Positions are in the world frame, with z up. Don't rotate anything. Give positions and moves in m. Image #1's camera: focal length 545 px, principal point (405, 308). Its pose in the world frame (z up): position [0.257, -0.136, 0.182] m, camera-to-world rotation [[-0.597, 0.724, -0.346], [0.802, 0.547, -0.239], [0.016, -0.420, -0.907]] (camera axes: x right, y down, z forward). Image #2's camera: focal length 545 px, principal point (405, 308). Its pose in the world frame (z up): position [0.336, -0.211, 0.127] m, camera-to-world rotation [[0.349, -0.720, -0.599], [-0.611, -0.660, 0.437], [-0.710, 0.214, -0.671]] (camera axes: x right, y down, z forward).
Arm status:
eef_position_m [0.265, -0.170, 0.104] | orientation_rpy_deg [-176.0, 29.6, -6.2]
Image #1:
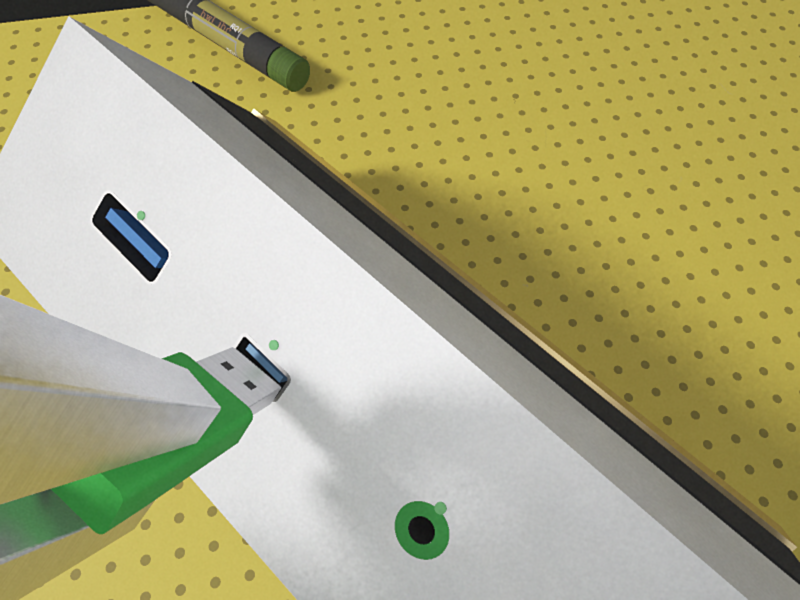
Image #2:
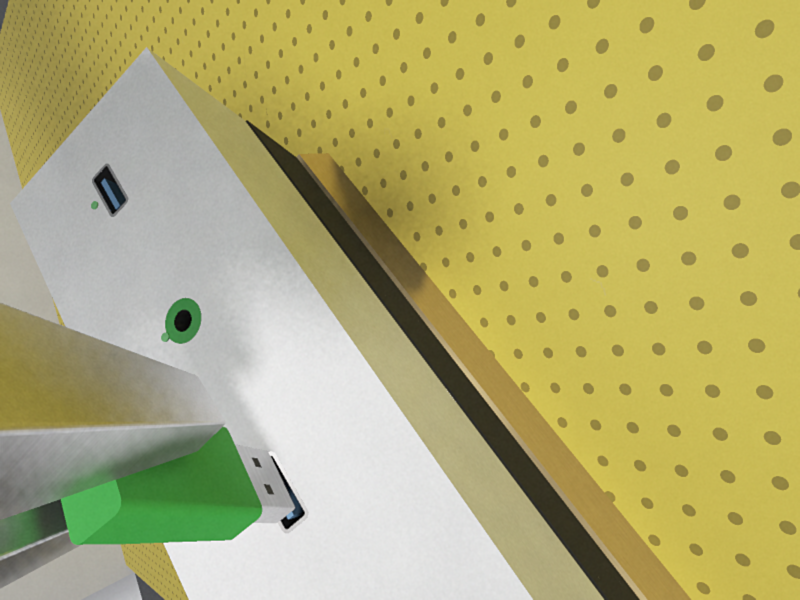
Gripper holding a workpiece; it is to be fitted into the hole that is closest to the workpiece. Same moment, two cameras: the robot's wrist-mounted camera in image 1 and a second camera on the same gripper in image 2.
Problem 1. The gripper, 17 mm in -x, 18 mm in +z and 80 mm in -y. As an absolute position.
[0.248, -0.250, 0.122]

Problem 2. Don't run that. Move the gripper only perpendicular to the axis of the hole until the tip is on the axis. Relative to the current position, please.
[-0.001, -0.001, 0.000]
